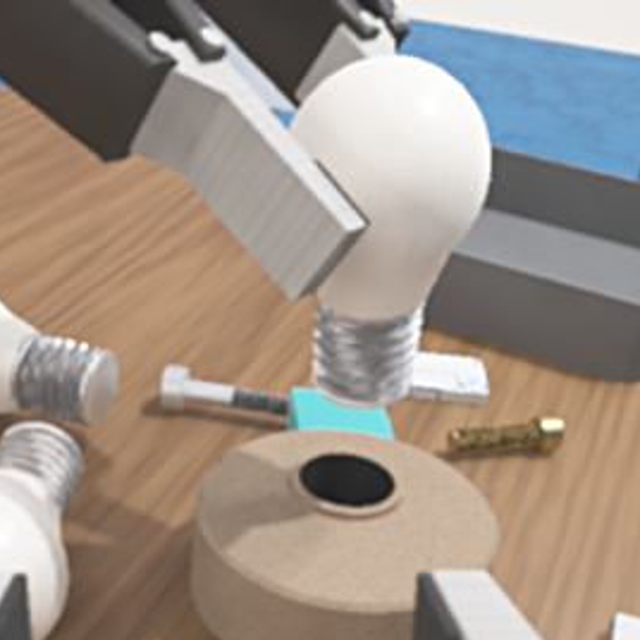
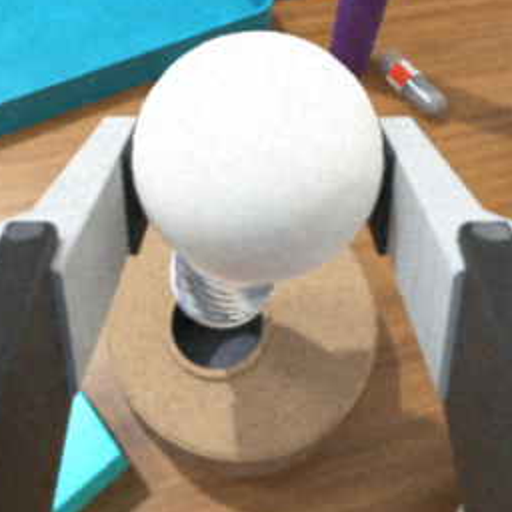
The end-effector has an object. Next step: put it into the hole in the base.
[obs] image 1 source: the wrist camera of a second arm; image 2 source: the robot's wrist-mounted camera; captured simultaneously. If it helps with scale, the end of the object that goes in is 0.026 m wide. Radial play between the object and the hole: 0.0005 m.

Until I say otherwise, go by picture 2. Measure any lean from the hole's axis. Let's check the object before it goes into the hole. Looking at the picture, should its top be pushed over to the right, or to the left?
Left
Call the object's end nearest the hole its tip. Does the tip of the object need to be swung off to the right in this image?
Yes.
